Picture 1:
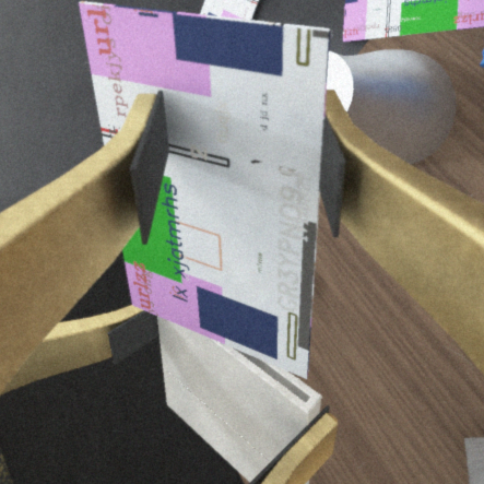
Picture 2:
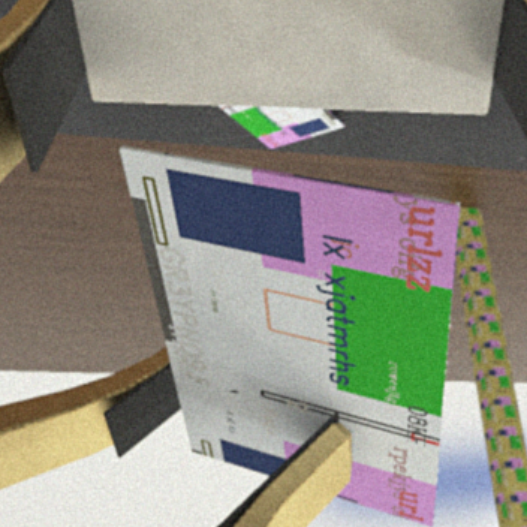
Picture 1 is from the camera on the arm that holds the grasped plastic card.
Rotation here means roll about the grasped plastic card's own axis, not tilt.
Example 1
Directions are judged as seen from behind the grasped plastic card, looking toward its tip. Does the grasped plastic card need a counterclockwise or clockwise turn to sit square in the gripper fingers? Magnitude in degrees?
Counterclockwise, 29°

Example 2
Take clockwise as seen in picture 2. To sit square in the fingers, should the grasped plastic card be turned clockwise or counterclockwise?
Clockwise
